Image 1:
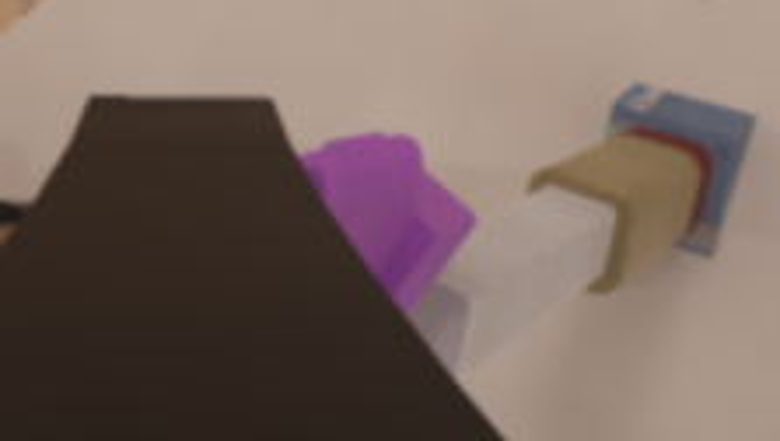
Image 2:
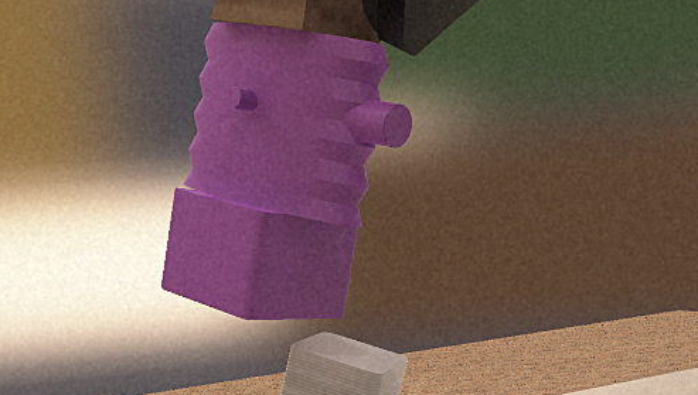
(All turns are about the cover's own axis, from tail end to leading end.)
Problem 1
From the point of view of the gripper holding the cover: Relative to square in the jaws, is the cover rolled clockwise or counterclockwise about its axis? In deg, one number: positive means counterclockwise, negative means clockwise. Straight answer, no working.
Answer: -23
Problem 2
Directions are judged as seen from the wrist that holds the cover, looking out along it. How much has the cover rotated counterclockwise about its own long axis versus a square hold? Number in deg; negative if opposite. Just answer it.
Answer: -23
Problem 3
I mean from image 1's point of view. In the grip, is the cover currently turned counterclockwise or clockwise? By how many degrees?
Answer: clockwise, 23 degrees
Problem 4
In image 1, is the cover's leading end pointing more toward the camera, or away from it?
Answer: away
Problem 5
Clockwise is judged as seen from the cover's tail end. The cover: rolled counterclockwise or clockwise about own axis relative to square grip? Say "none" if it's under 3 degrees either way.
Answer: clockwise
